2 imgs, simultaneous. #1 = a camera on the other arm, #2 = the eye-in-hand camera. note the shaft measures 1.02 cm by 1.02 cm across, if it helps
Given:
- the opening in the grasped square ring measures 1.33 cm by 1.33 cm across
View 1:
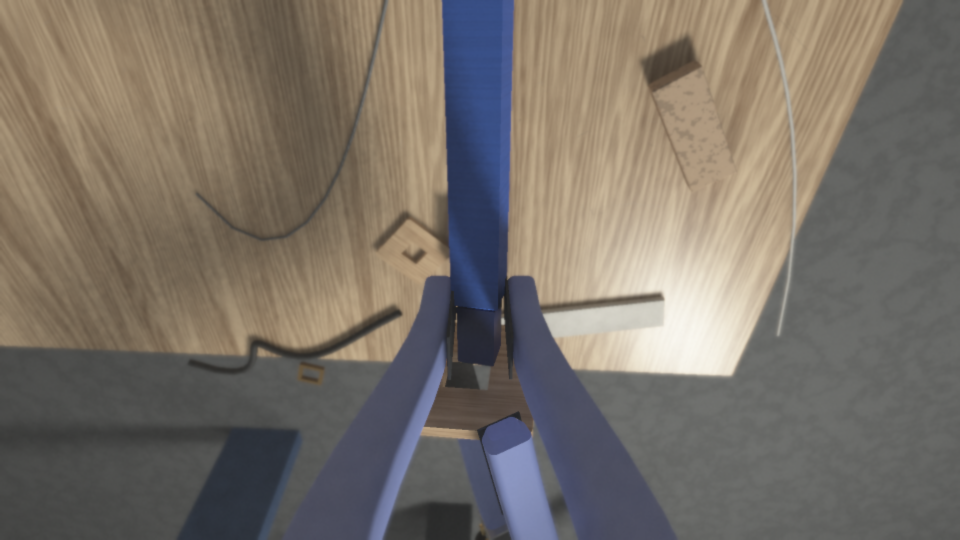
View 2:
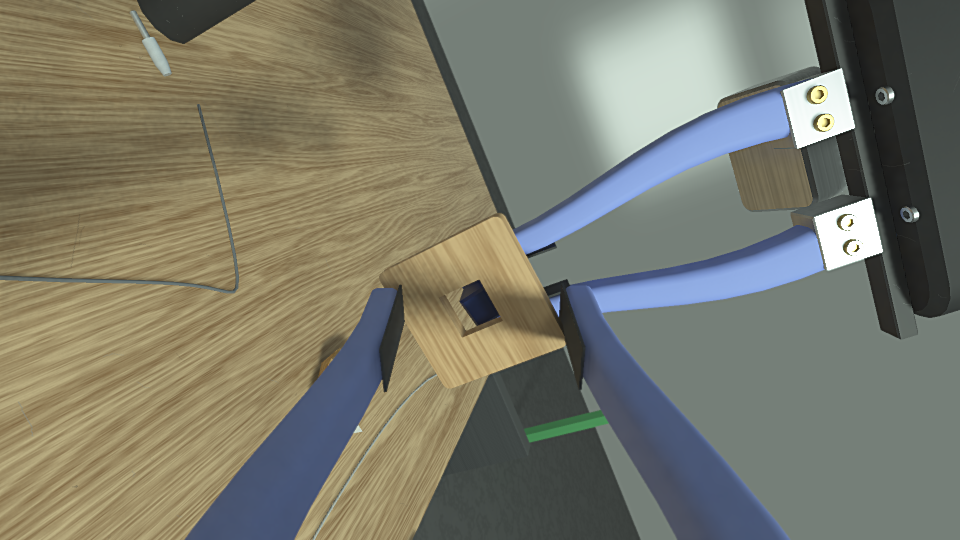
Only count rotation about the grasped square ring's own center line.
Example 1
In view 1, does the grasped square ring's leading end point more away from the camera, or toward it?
toward
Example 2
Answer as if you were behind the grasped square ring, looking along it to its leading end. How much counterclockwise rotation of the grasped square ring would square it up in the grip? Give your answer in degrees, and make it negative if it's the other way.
-29
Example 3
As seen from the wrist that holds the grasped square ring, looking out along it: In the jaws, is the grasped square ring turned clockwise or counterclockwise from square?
counterclockwise
